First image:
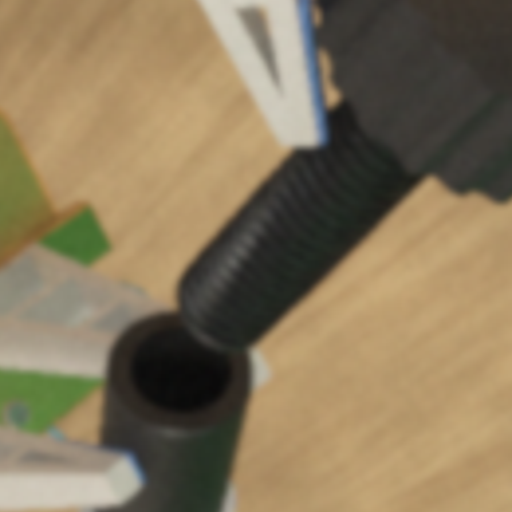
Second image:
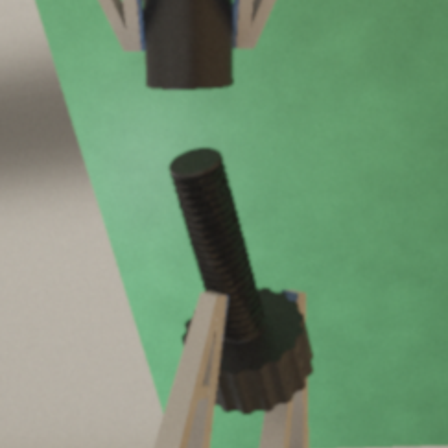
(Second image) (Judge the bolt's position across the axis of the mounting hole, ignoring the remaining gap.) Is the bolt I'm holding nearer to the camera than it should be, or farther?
It's farther than it should be.
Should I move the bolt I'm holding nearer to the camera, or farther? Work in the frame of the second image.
I should move it nearer.
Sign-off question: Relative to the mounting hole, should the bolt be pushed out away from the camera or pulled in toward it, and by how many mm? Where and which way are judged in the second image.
In toward the camera, 3.4 mm
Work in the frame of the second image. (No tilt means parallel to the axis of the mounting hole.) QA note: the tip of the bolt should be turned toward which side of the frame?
Right
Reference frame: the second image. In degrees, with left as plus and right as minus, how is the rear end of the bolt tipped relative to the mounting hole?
-13°
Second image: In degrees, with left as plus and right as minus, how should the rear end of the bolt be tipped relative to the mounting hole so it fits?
+13°
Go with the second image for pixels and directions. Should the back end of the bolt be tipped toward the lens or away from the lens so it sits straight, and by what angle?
Toward the lens, 17°
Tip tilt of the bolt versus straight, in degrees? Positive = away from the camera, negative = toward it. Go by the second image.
-17°
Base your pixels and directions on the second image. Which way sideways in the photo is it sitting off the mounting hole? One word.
right
